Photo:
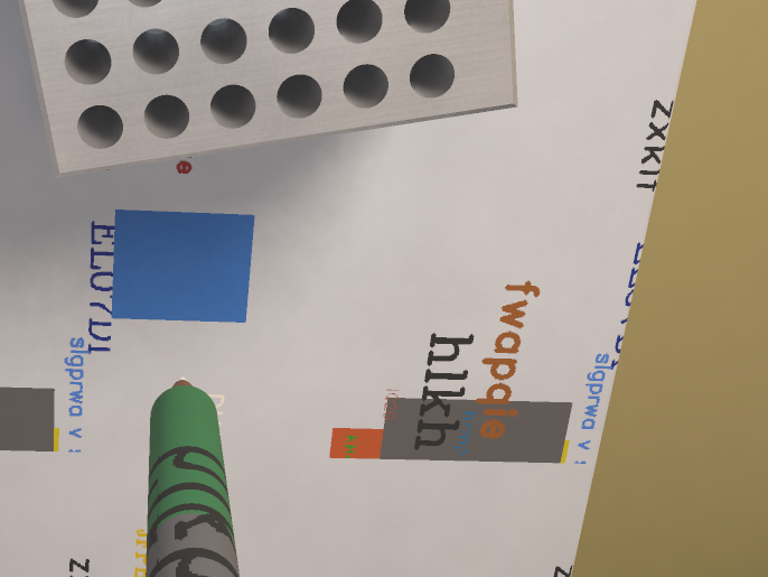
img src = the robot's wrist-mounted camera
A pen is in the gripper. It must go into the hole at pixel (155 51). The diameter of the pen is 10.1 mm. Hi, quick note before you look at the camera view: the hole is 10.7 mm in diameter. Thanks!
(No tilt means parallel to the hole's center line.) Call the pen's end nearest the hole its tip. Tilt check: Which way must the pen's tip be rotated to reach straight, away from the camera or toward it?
The tip must be rotated 11° toward the camera.
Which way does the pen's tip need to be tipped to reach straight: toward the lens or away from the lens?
Toward the lens, by 11°.
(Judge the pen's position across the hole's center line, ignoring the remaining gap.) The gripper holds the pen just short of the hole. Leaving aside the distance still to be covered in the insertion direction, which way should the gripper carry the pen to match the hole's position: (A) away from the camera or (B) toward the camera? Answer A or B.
B
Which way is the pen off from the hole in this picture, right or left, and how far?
Right, 2.6 mm
